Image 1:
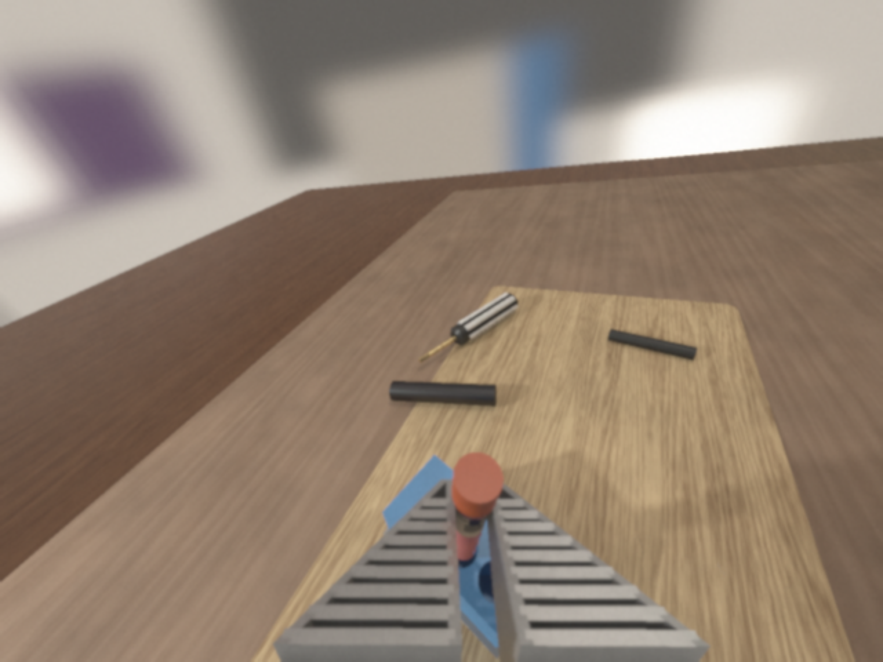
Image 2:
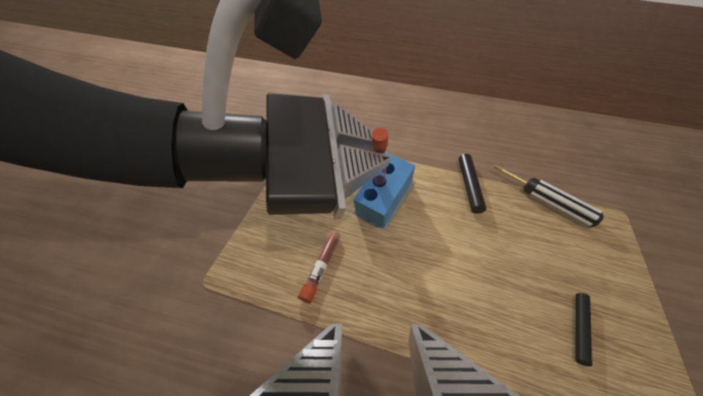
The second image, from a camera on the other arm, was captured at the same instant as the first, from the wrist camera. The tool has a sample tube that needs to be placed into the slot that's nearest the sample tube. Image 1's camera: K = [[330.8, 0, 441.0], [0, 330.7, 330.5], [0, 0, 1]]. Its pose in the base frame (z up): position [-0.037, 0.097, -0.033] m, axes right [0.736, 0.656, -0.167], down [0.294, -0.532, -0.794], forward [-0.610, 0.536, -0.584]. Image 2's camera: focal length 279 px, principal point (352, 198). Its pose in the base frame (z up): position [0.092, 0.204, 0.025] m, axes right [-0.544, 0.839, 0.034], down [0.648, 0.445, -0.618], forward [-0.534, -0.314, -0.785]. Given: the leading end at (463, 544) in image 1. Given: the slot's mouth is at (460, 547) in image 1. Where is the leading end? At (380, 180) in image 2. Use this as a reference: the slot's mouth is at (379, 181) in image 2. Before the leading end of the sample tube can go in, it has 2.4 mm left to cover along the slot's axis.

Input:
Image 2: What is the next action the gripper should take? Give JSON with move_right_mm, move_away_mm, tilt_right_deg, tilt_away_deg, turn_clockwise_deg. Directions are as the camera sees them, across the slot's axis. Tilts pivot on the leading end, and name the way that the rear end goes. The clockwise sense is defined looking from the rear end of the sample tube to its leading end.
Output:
{"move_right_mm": -0.6, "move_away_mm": 0.7, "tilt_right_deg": 0, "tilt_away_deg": 0, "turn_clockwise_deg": 0}
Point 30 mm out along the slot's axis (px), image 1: (464, 527)
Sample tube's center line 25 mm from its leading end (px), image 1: (466, 527)
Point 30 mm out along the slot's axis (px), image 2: (379, 164)
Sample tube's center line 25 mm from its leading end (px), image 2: (380, 167)
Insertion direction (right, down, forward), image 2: [0.09, 0.45, 0.89]
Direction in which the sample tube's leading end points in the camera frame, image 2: [0.09, 0.45, 0.89]
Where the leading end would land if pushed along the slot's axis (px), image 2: (380, 181)
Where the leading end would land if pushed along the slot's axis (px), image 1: (462, 546)
